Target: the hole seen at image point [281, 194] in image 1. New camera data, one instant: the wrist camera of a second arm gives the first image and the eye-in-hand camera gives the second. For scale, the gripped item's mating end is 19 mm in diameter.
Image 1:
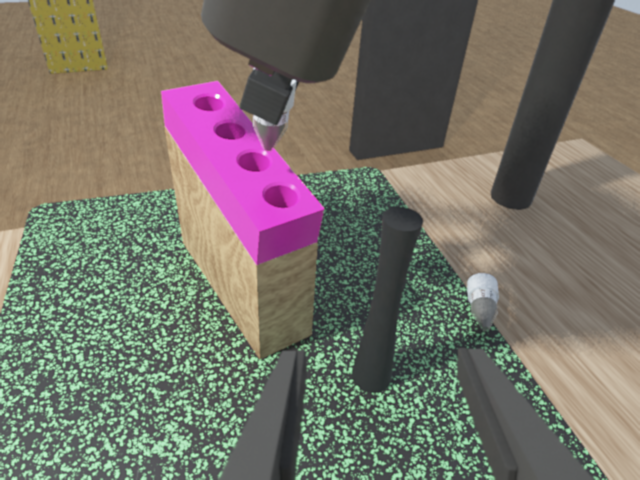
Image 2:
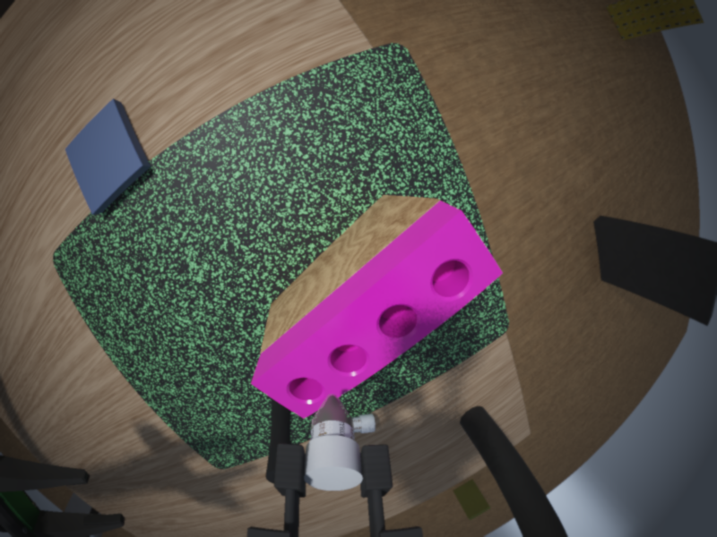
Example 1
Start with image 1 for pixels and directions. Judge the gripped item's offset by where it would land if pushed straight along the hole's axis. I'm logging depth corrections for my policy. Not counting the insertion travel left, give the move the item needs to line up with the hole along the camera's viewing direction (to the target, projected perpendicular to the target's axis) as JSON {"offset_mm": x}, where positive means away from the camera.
{"offset_mm": -18}
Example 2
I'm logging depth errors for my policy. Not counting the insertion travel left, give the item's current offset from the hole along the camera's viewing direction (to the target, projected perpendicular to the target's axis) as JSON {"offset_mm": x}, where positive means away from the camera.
{"offset_mm": 18}
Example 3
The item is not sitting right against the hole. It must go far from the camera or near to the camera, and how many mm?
Near to the camera, by 18 mm.
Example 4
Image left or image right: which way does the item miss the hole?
Image left
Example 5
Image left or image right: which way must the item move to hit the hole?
Image right
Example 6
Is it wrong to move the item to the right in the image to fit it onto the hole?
No
